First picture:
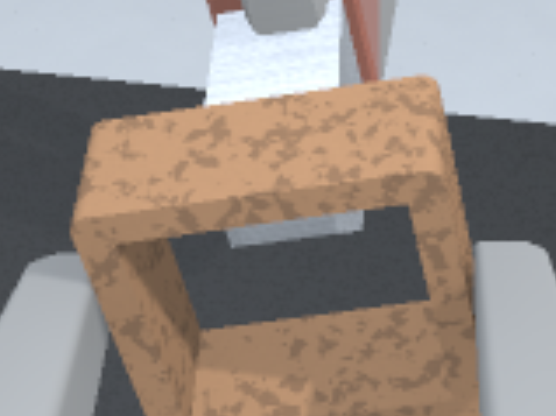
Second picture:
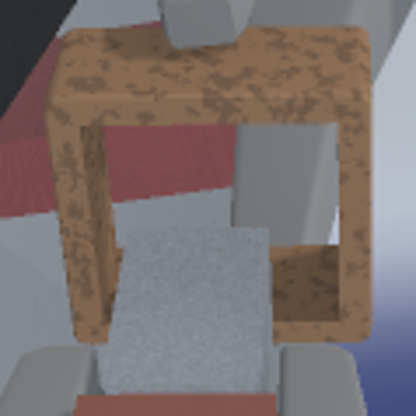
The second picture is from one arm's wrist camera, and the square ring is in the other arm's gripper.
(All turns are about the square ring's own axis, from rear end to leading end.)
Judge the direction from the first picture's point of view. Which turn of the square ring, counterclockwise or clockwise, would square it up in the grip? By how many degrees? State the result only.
8° clockwise
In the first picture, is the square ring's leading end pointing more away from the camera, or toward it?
away
